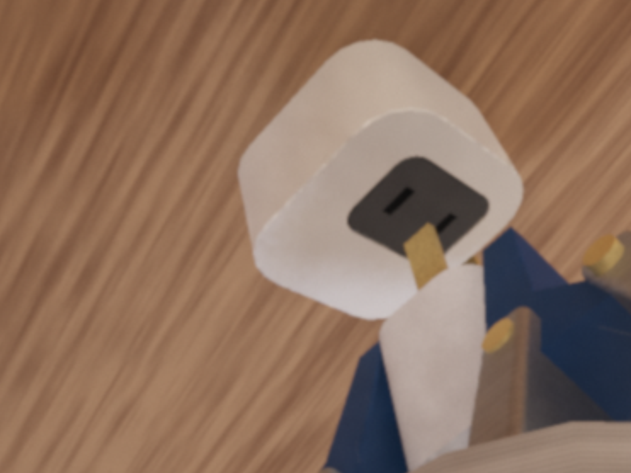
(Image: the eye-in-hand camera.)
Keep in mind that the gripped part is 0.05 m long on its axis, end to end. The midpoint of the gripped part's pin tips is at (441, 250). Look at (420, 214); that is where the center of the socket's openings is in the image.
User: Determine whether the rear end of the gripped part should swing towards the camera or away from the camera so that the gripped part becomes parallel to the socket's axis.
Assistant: away
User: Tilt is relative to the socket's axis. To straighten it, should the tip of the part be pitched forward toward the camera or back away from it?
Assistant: The tip should be pitched forward toward the camera.
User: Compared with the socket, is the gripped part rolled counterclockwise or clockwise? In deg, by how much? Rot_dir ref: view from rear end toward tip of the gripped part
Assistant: clockwise, 2°
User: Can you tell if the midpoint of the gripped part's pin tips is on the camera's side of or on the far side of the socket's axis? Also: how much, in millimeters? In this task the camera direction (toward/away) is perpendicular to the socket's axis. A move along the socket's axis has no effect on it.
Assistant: camera's side, 0.4 mm
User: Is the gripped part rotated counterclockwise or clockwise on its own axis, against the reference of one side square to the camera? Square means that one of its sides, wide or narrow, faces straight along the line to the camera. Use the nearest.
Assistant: counterclockwise
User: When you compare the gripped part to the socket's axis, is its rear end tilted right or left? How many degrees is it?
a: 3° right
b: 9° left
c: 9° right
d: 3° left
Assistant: d
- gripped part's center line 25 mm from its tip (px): (476, 348)
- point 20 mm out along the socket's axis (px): (453, 285)
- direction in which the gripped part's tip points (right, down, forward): [-0.25, -0.60, 0.76]
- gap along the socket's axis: 11.4 mm
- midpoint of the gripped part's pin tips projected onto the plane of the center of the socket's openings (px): (423, 211)
